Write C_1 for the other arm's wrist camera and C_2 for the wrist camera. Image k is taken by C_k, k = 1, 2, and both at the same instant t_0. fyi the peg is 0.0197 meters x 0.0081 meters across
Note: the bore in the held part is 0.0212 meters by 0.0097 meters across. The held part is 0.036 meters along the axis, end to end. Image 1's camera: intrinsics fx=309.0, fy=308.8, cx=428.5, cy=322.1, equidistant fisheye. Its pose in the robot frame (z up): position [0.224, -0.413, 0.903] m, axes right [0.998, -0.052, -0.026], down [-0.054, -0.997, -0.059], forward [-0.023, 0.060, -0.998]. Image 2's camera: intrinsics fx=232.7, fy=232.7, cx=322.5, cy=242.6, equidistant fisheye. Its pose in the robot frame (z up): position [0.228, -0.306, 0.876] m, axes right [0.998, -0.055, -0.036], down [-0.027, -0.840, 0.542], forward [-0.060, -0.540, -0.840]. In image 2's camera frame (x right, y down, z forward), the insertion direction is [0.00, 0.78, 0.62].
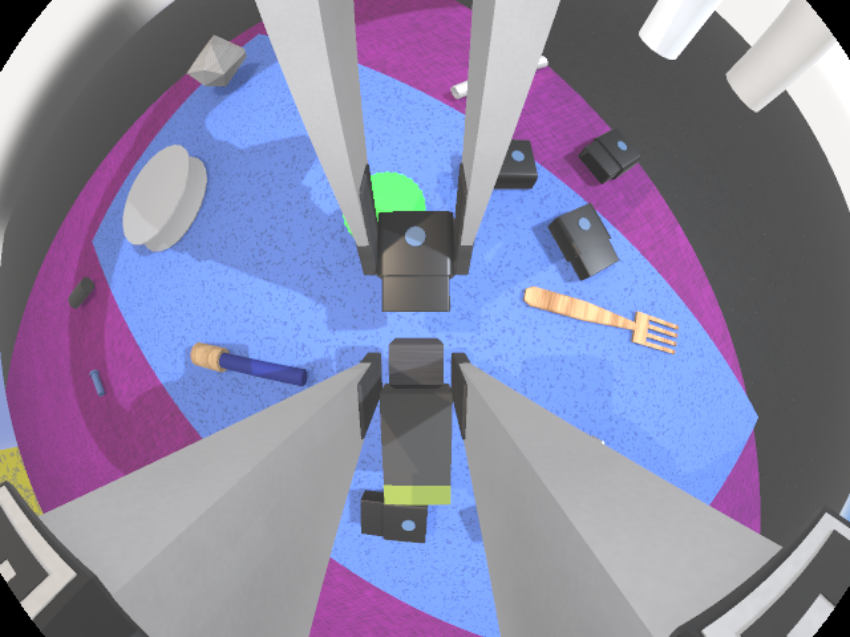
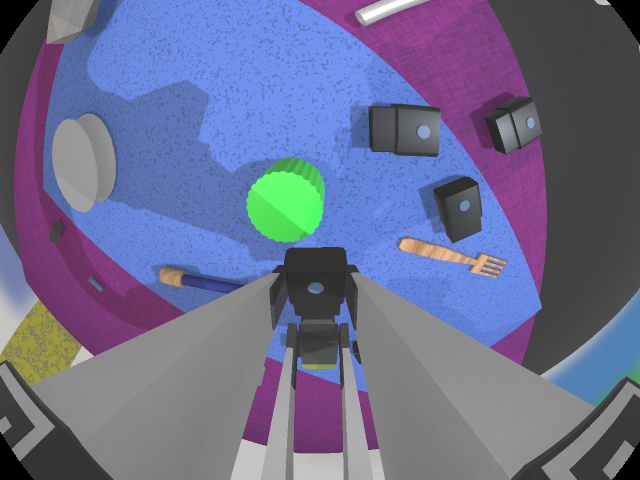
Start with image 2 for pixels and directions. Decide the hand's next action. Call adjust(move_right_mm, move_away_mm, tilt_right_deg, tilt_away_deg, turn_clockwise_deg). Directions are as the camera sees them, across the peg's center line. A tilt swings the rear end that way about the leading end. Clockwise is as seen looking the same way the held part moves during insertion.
adjust(0.0, 0.0, 0, 0, 0)
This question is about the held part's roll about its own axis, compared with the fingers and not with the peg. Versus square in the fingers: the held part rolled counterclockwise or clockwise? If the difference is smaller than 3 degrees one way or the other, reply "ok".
ok
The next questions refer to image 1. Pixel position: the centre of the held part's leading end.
(416, 311)
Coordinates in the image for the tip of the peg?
(416, 338)
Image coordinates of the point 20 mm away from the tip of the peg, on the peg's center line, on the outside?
(416, 283)
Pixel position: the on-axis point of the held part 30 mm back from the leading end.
(416, 231)
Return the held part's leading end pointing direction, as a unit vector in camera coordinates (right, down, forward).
[0.00, 1.00, 0.04]
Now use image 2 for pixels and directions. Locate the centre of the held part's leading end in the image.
(317, 306)
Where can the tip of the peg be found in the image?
(317, 316)
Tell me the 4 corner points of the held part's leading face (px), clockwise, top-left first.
(296, 297), (338, 297), (339, 315), (294, 316)
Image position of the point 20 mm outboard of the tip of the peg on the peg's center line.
(317, 295)
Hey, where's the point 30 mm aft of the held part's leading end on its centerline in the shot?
(315, 268)
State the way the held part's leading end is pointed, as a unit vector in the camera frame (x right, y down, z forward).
[0.01, 0.78, 0.62]
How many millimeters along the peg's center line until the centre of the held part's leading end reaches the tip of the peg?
9.6 mm
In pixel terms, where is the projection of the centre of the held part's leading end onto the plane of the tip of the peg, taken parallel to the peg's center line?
(317, 316)
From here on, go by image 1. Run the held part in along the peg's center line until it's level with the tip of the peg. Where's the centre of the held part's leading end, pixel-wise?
(416, 338)
